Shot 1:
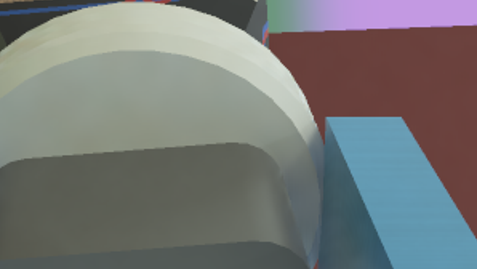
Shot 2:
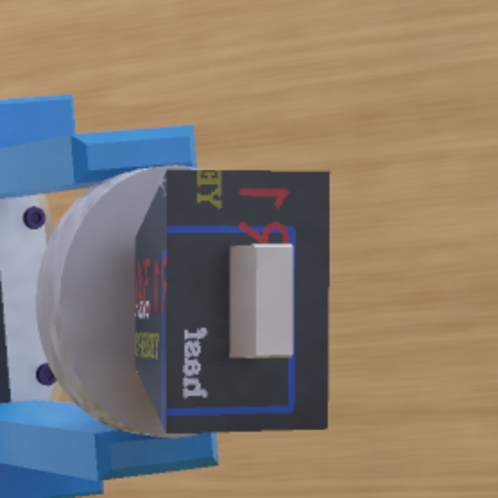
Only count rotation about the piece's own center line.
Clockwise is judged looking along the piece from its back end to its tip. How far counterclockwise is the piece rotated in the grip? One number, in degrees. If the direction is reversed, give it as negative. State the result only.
5
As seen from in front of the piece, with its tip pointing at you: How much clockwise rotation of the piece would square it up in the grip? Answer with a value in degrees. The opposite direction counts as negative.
-5
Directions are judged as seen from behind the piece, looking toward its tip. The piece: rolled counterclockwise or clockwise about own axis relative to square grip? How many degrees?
counterclockwise, 5°
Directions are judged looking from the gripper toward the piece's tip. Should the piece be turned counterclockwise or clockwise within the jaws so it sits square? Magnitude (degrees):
clockwise, 5°
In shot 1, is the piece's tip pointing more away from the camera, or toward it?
away
